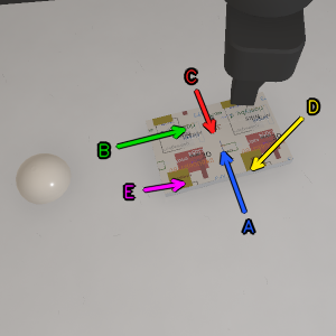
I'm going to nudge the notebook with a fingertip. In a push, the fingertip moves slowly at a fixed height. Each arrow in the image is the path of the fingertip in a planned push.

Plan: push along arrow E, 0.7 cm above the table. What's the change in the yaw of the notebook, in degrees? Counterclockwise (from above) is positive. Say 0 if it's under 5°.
12
